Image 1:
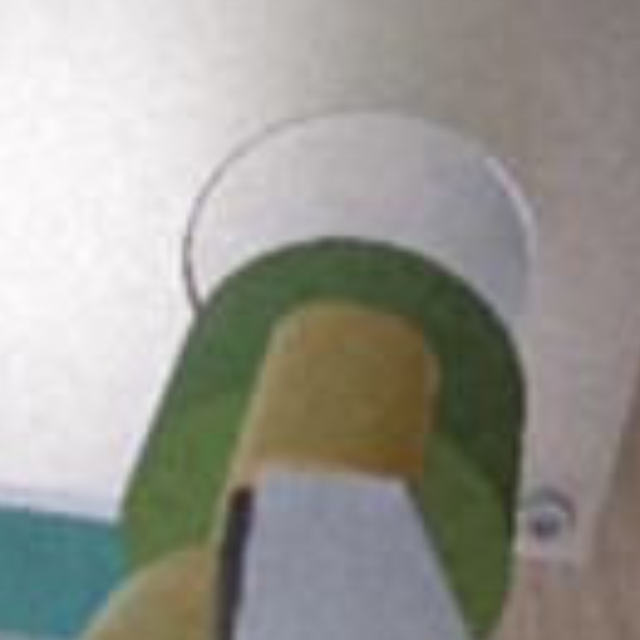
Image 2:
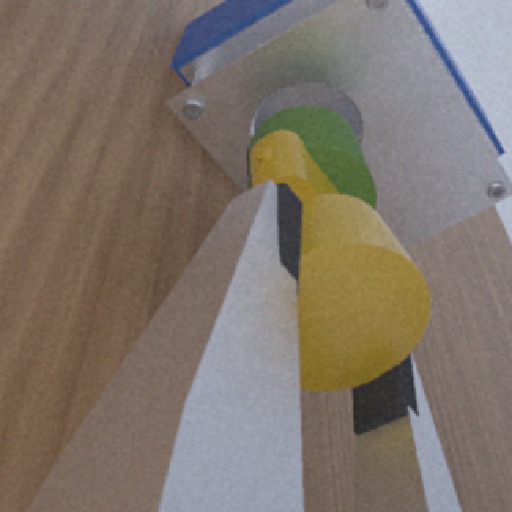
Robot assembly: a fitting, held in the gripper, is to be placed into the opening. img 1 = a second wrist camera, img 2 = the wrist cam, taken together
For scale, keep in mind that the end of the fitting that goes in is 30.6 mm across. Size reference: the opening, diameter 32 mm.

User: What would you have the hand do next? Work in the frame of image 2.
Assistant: Swing the fitting's tail end 6 deg left and 4 deg away from the camera, pivoting on its tip. Move the fitting 1.5 mm right and 2.5 mm away from the camera. Then push it straight in.
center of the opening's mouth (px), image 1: (359, 268)
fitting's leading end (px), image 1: (353, 382)
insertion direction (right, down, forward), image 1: [0.01, -0.44, 0.90]
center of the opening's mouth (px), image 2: (307, 131)
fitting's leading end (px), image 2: (302, 152)
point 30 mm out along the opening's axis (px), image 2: (309, 195)
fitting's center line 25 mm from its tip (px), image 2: (314, 205)
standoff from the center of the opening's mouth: 14.5 mm
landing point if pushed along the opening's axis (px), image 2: (302, 124)
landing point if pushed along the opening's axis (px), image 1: (353, 294)
